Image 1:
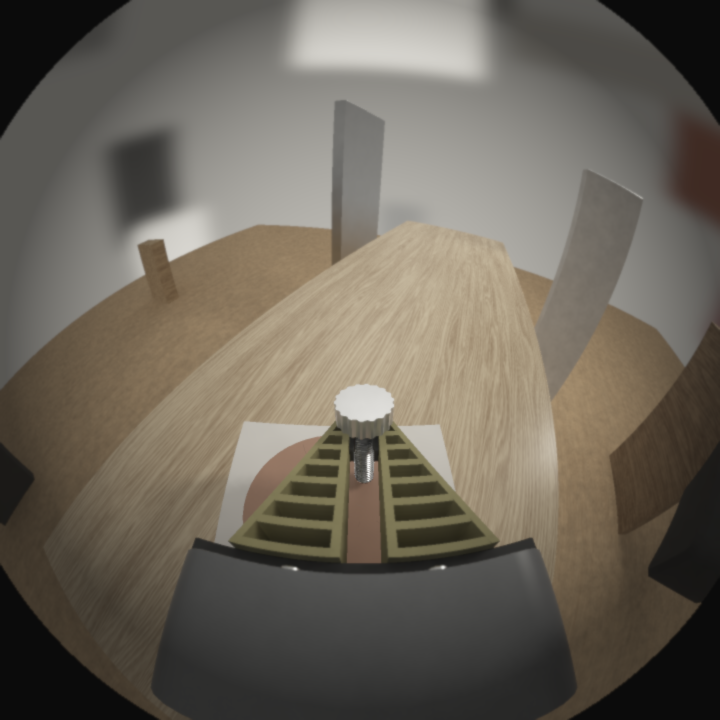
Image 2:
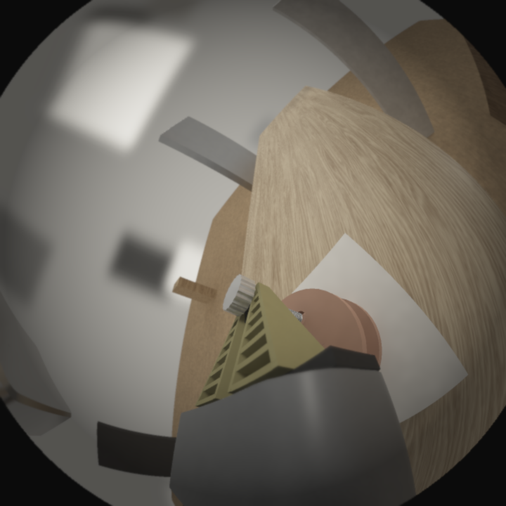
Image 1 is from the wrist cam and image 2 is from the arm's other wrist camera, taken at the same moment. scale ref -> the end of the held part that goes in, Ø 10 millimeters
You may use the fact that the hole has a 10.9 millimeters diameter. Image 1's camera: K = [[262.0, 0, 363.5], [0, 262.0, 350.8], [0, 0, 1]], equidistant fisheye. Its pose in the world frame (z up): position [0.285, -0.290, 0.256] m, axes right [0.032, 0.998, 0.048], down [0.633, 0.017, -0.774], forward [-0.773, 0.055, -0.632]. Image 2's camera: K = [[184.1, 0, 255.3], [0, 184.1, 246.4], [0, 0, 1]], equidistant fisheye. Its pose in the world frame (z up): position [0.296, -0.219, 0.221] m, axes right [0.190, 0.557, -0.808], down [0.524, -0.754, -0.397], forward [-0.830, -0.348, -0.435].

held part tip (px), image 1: (364, 476)
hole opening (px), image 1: (363, 474)
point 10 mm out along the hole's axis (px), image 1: (364, 467)
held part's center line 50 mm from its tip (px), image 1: (364, 404)
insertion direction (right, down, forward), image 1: [-0.05, 0.77, 0.63]
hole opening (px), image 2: (299, 318)
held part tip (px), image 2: (298, 319)
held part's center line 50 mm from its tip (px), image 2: (233, 293)
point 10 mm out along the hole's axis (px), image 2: (290, 316)
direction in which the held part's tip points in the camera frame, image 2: [0.85, 0.46, 0.24]
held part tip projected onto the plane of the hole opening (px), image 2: (300, 320)
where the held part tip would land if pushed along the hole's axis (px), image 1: (363, 478)
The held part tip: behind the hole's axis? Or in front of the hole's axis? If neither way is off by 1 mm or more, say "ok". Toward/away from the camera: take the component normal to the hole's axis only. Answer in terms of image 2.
in front
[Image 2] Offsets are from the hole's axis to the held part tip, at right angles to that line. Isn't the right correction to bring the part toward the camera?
No
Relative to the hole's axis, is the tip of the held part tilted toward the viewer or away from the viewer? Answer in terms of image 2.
toward
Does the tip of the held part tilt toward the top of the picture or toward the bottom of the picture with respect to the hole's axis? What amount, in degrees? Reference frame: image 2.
down, 6°
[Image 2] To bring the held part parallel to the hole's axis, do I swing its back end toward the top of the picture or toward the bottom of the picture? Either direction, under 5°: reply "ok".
down
